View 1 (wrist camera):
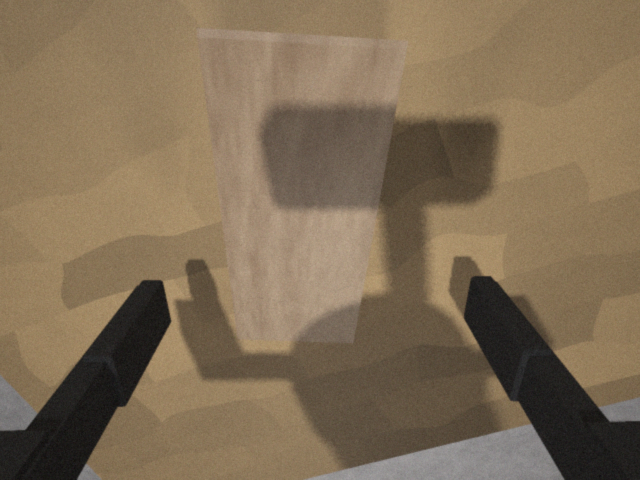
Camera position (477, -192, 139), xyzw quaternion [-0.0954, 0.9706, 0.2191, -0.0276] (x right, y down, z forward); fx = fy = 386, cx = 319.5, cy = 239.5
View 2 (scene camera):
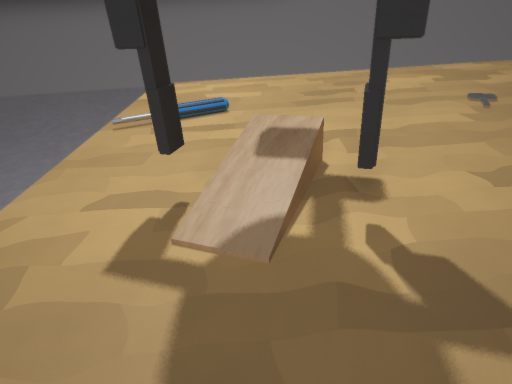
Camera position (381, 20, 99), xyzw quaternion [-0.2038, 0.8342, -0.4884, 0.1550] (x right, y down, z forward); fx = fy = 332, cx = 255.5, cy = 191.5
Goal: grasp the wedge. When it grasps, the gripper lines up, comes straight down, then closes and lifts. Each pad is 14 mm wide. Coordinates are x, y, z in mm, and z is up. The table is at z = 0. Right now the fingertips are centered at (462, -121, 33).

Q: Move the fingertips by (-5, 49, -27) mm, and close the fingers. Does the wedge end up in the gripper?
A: No

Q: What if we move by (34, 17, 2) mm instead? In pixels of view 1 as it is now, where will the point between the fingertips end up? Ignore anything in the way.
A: (207, 328)

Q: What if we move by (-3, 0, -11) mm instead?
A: (325, 283)
